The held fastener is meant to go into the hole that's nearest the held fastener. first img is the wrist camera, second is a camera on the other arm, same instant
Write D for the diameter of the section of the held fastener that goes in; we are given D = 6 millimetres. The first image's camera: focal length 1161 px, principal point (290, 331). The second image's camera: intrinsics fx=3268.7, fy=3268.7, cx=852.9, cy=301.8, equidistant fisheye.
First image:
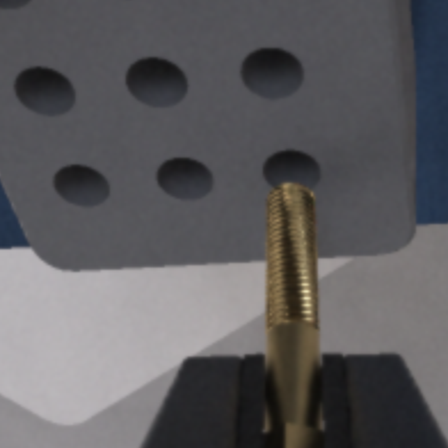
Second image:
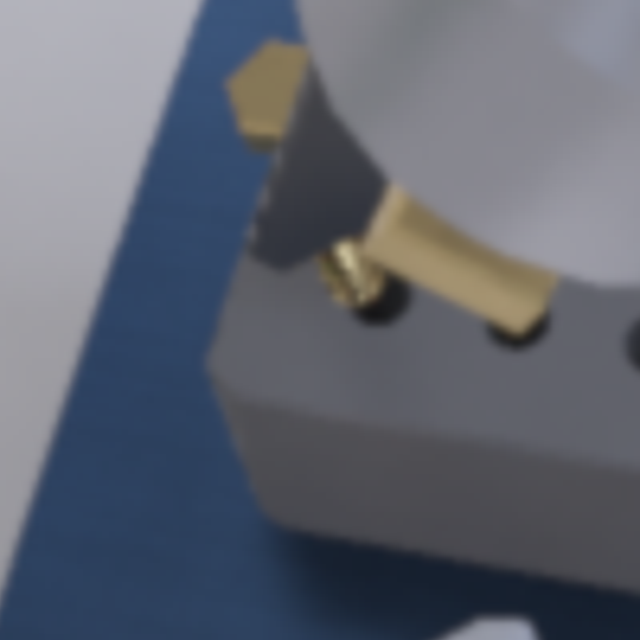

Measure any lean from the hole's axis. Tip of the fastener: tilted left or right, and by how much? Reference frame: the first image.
Left by 4°

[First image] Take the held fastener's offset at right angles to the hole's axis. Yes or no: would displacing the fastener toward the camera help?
Yes

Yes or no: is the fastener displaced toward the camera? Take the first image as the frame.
No
